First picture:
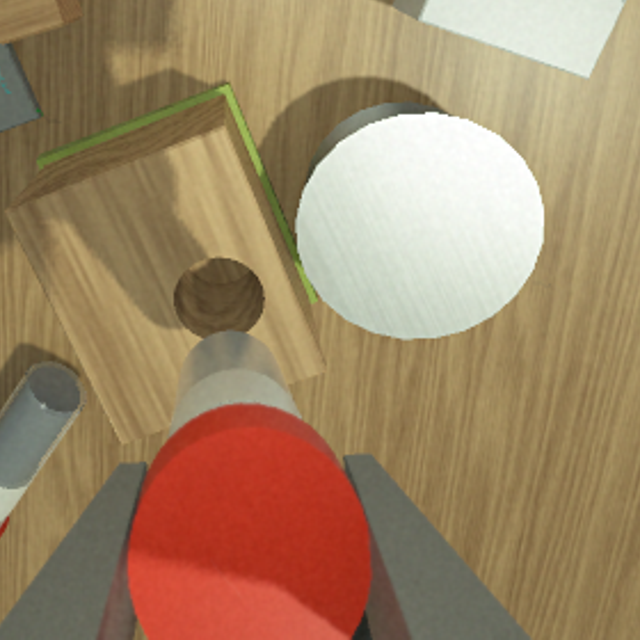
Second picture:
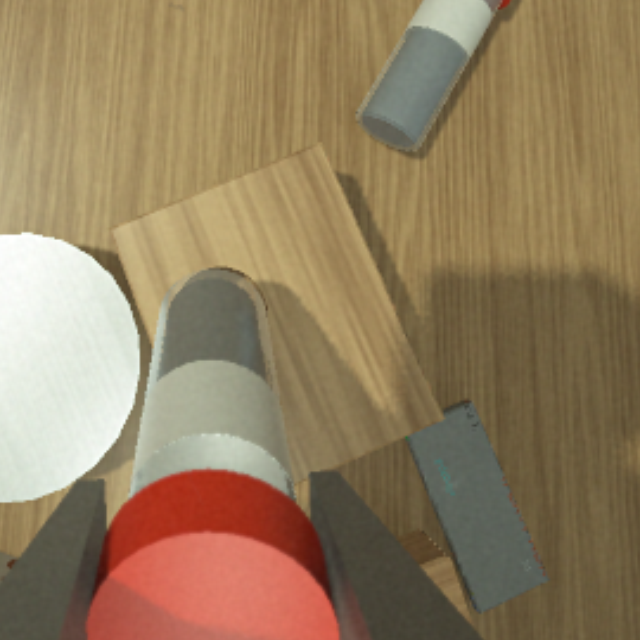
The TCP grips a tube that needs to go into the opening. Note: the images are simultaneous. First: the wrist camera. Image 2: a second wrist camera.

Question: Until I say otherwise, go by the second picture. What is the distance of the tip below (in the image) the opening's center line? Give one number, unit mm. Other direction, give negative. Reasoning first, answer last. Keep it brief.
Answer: Tip at (212, 317), opening at (220, 315)
Gap along the axis ≈ 31.7 mm
Pushed straight in, it lands at (210, 303)
Its miss has a component of 12.2 px toward the top of the picture
Scale that way ≈ 3.95 px/mm
Offset = 12.2 / 3.95 = 3.1 mm
Final answer: -3.1
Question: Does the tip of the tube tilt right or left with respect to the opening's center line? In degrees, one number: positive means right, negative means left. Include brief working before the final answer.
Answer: Tip at (212, 317)
50 mm back along its center line: (212, 486)
If it were straight, that would be at (220, 358)
The difference has a component of 8.7 px left
At about 6.87 px/mm, that's 8.7 / 6.87 = 1.3 mm
Its rear end leans asin(1.3 / 50) = 1° that way, so its tip points right
Final answer: +1
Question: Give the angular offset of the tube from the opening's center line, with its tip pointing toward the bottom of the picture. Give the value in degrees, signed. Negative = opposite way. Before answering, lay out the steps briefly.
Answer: Tip at (212, 317)
50 mm back along its center line: (212, 486)
If it were straight, that would be at (220, 358)
The difference has a component of 134.7 px toward the bottom of the picture
At about 7.4 px/mm, that's 134.7 / 7.4 = 18.2 mm
Its rear end leans asin(18.2 / 50) = 21° that way, so its tip points toward the top of the picture
Final answer: -21
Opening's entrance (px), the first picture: (219, 299)
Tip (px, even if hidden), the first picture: (230, 383)
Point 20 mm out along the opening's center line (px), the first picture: (218, 342)
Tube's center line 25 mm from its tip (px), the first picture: (234, 420)
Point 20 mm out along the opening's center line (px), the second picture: (223, 325)
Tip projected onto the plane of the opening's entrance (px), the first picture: (229, 310)
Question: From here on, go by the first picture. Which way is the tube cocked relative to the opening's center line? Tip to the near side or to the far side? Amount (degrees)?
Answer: 21° to the far side
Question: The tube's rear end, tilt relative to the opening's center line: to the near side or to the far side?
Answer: Near side
